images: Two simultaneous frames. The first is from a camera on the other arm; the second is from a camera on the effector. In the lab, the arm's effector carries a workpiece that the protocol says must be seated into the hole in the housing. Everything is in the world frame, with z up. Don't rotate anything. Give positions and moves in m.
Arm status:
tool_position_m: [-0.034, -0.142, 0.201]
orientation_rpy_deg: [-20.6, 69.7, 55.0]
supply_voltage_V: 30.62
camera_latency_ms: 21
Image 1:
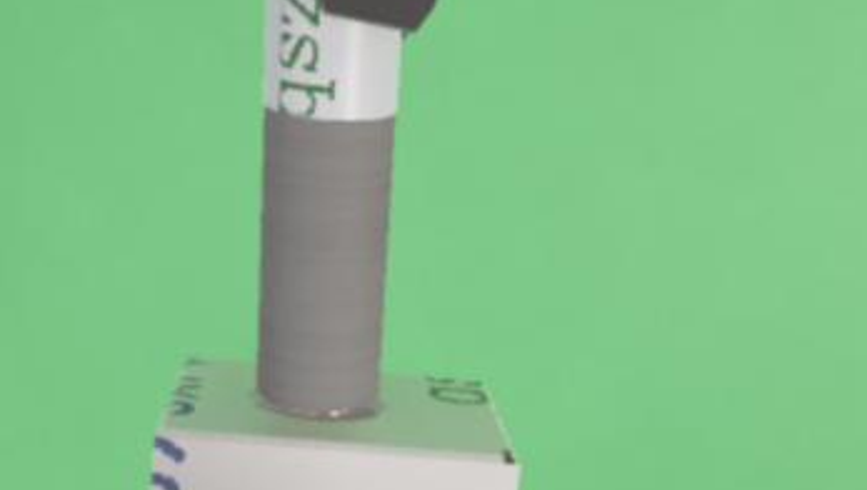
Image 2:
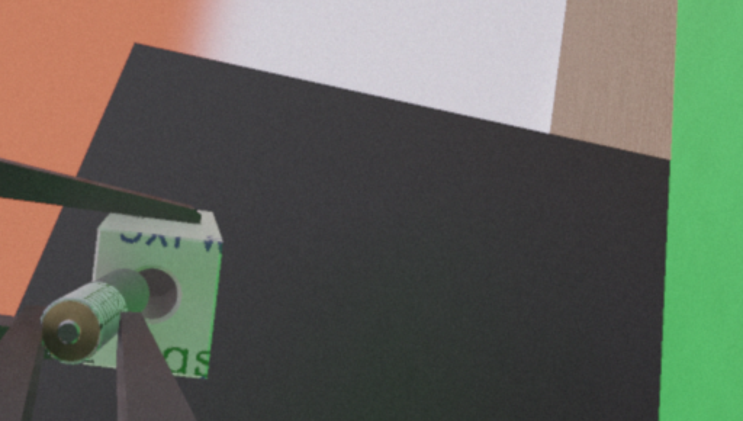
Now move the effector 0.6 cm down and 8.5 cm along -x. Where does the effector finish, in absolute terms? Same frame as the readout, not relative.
[-0.119, -0.142, 0.195]
